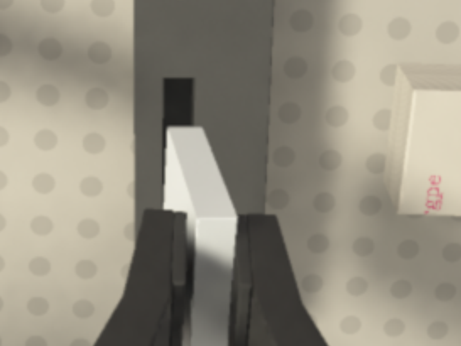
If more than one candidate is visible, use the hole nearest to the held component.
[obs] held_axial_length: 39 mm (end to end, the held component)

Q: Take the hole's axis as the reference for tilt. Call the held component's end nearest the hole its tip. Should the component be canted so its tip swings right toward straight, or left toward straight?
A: Right
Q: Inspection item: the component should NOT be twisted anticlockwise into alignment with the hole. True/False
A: False
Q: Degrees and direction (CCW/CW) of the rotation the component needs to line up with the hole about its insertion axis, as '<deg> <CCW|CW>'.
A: 2 CCW
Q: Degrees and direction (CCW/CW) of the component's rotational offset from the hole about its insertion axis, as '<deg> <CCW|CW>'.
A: 2 CW
